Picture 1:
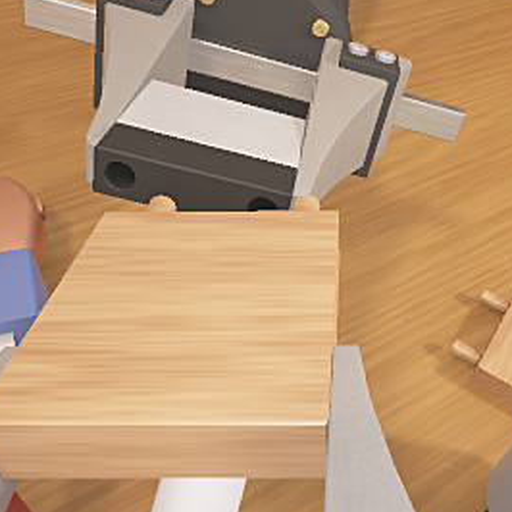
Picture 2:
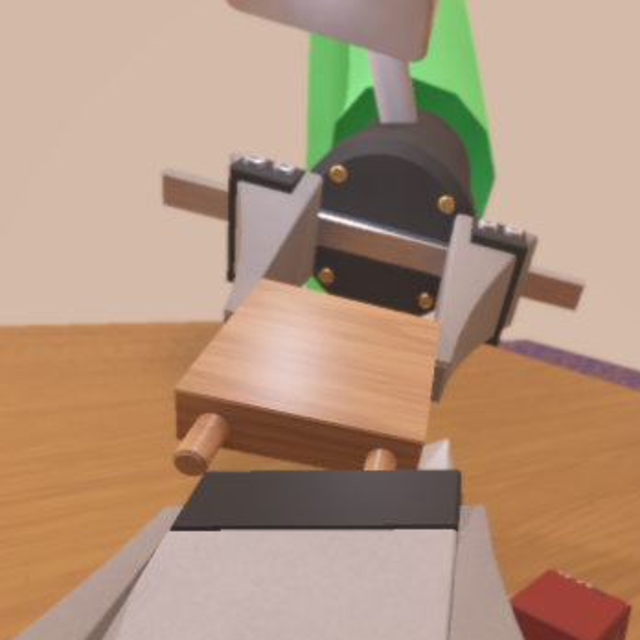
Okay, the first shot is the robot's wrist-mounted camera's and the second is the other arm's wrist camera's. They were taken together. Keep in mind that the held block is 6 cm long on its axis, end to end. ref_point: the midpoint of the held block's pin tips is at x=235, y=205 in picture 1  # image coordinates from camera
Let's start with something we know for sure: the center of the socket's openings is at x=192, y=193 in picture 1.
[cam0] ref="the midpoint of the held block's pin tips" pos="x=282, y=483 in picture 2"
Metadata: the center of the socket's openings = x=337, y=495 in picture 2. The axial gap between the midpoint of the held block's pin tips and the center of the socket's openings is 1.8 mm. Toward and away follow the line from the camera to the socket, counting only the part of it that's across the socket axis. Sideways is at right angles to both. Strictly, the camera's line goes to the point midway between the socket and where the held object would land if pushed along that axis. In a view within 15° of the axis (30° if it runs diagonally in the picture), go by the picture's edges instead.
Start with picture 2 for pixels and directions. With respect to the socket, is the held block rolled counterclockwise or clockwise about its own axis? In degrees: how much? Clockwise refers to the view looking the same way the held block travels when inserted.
Counterclockwise, 16 deg
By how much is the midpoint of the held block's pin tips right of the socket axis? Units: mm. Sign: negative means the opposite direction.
-8
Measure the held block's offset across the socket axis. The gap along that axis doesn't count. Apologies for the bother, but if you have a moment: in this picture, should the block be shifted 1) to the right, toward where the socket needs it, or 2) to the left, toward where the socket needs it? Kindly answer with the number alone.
1
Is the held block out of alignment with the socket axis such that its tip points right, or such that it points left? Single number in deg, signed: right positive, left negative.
+1
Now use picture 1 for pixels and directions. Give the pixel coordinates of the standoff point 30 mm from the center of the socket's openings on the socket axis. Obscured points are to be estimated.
x=149, y=283
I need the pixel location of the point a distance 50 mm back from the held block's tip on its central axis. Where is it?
x=176, y=390
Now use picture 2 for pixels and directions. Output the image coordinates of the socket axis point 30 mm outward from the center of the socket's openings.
x=369, y=393
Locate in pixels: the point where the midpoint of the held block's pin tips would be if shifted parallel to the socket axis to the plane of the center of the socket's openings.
x=279, y=491
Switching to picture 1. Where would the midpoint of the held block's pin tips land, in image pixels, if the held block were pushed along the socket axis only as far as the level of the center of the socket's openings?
x=236, y=201
